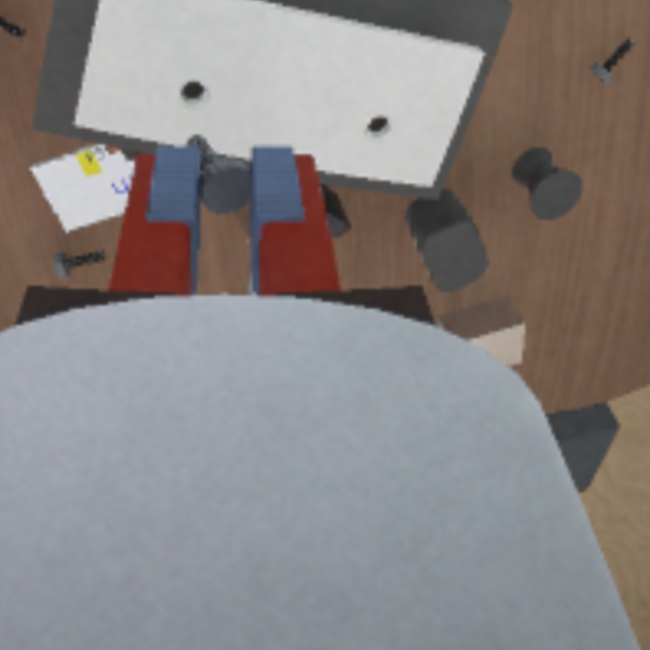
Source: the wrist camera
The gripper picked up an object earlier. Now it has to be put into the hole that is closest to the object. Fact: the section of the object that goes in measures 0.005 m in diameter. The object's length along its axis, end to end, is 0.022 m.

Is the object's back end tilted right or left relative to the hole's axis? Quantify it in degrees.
Right, 16°
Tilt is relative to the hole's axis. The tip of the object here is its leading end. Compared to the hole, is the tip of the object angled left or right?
Left.
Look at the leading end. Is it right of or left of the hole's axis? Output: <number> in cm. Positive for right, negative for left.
-0.06
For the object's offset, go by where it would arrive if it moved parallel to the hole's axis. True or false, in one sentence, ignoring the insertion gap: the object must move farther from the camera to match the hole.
False, it must not move farther from the camera.
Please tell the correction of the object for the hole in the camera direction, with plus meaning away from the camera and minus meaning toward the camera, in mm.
-7.4 mm
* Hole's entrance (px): (193, 94)
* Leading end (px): (195, 143)
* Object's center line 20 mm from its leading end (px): (224, 185)
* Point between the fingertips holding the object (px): (225, 184)
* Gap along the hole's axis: 1.10 cm
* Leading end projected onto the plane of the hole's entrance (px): (193, 121)
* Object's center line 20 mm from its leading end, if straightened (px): (199, 189)
